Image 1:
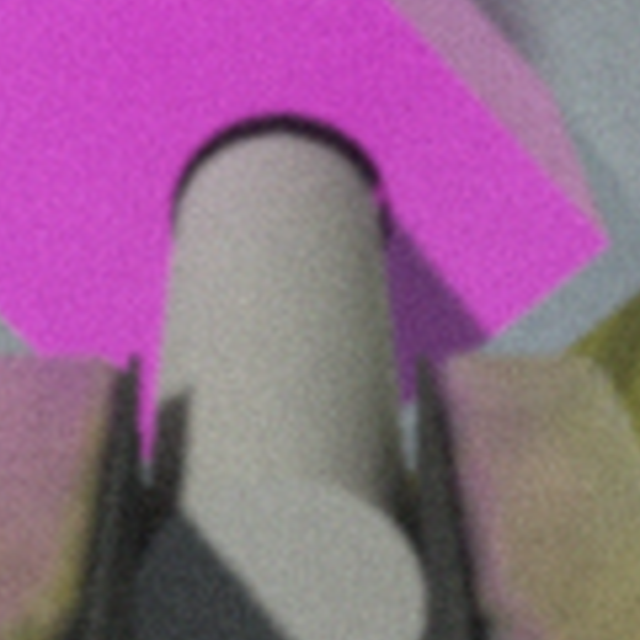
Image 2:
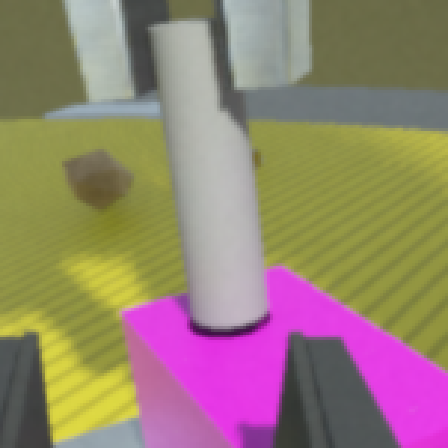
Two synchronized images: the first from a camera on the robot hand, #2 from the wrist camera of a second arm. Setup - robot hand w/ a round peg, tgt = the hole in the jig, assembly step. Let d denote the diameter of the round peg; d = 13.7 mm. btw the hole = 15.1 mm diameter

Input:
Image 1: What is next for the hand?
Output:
It's lined up and straight, so guide it straight in.
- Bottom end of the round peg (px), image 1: [277, 233]
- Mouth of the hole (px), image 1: [280, 218]
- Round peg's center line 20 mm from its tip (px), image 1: [277, 353]
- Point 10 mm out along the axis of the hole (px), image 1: [280, 272]
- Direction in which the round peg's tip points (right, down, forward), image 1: [0.02, -0.38, 0.92]
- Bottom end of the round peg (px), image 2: [229, 309]
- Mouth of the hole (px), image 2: [228, 319]
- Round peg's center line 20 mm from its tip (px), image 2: [215, 200]
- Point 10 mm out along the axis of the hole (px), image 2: [222, 266]
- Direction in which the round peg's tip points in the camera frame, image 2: [0.15, 0.88, 0.46]
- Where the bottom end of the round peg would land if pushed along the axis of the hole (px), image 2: [230, 318]
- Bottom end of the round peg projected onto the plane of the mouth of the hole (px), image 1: [277, 224]
